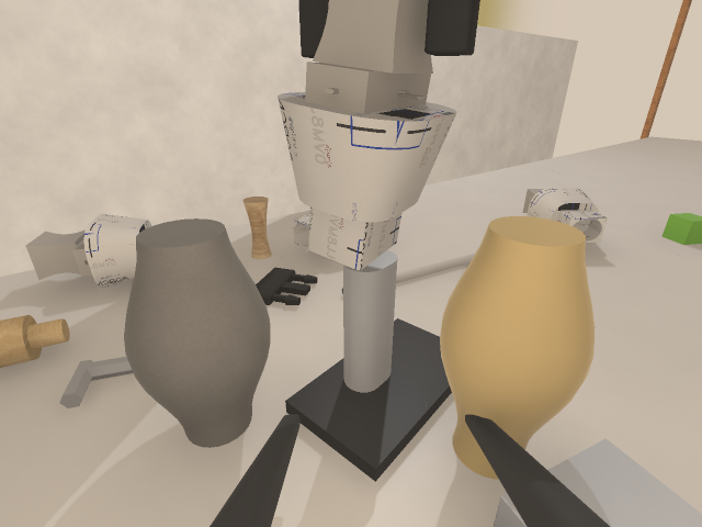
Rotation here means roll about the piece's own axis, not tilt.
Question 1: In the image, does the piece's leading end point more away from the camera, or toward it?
Away

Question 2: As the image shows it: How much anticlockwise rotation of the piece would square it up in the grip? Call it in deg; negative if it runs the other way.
7

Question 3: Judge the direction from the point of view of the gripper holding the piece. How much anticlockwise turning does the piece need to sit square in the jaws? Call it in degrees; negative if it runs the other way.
7

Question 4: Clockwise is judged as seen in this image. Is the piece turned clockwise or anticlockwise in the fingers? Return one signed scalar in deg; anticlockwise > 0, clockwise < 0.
-7

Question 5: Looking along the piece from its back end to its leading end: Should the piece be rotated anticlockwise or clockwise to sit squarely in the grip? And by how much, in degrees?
Anticlockwise, 7°
